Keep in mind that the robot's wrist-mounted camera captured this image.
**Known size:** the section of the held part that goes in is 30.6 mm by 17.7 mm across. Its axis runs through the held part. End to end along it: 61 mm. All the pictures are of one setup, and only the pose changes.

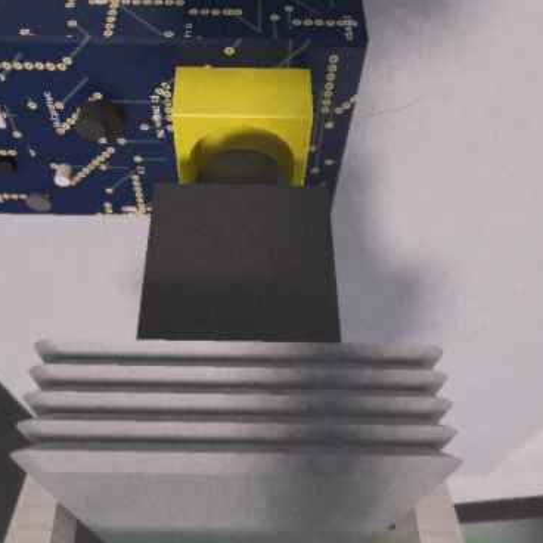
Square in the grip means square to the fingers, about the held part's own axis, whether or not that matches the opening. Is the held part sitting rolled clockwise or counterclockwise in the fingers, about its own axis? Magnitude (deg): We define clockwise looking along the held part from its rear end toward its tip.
0°

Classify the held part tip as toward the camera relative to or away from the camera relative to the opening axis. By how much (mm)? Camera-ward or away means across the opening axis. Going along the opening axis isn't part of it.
0.0 mm

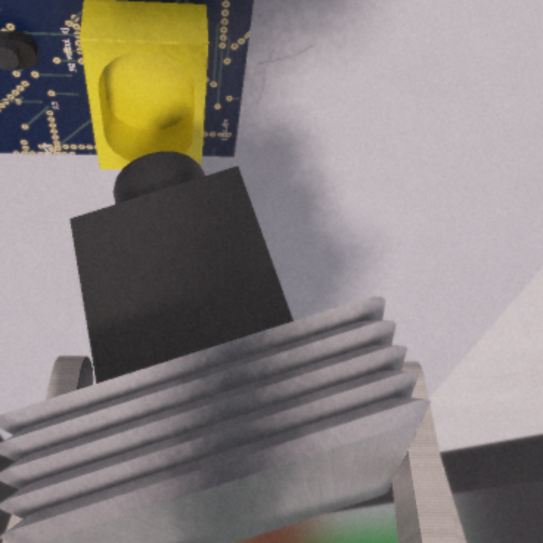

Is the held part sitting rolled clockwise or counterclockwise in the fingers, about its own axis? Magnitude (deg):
counterclockwise, 9°

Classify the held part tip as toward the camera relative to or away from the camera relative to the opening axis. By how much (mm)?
toward, 2.4 mm

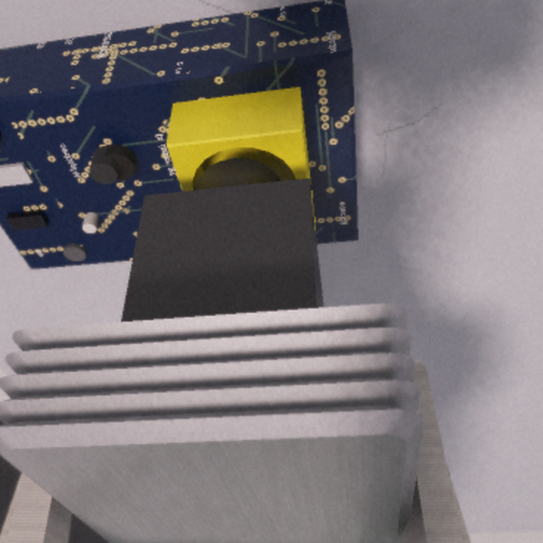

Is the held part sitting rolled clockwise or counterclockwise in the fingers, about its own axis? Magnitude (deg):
counterclockwise, 10°

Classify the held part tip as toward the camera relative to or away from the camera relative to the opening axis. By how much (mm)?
away, 0.1 mm

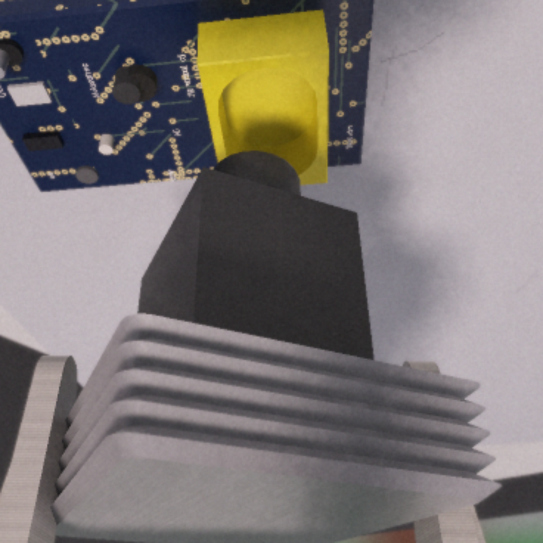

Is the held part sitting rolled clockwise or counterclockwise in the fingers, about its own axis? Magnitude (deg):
clockwise, 23°

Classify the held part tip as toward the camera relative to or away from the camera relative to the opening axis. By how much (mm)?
away, 0.5 mm

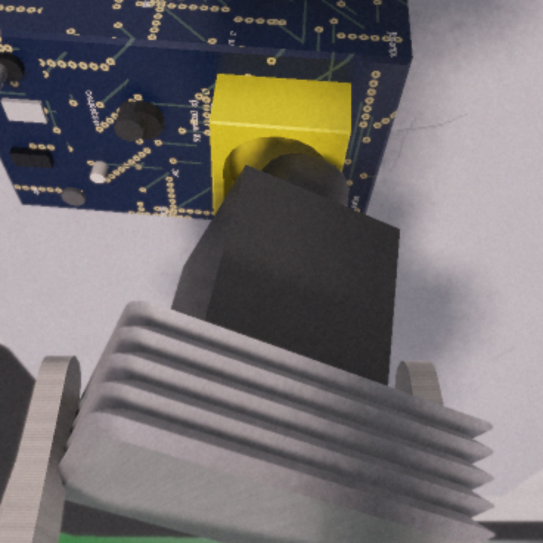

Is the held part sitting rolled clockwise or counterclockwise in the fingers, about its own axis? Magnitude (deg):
clockwise, 20°

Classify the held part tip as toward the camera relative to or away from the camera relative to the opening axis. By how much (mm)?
toward, 1.4 mm

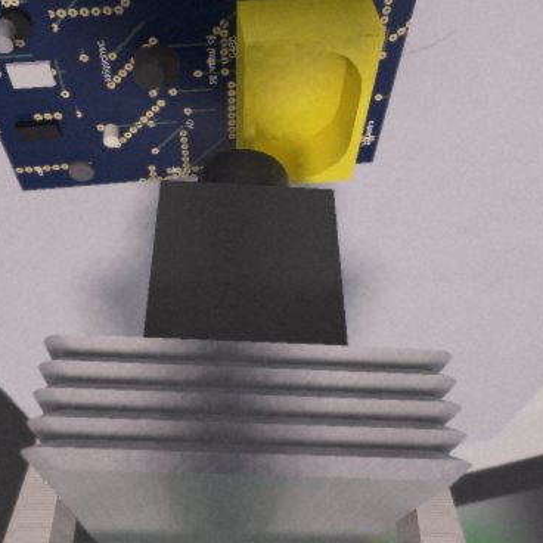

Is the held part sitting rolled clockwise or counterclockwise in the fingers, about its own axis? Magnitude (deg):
clockwise, 3°

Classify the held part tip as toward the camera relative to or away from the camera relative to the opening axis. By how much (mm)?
away, 5.7 mm

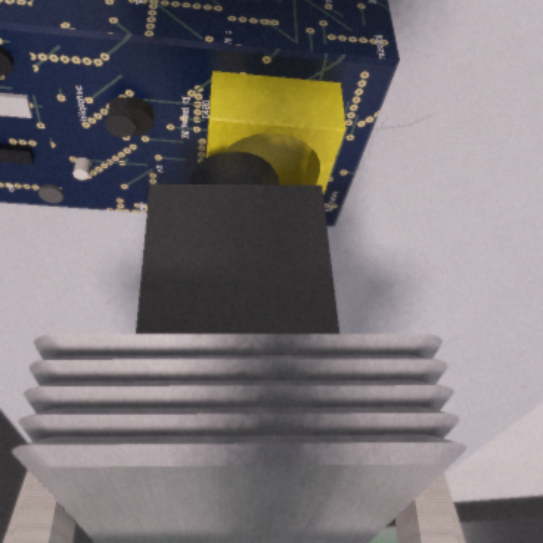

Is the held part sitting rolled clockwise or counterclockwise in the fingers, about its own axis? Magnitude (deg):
clockwise, 1°

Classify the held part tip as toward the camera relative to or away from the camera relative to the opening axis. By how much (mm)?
toward, 2.2 mm

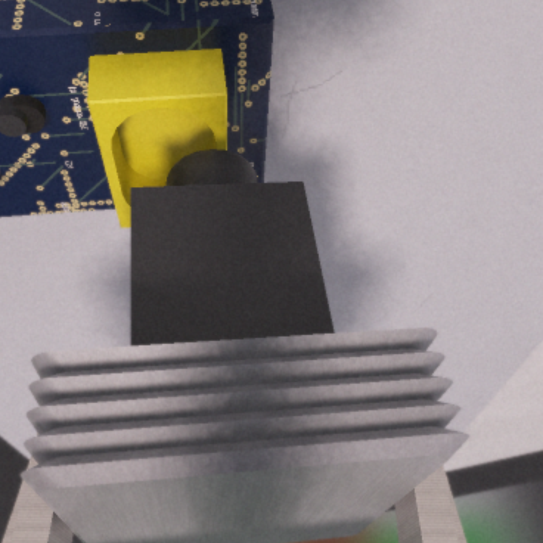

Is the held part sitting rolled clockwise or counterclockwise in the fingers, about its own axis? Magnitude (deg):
clockwise, 3°

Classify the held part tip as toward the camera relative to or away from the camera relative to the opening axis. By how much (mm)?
away, 0.2 mm
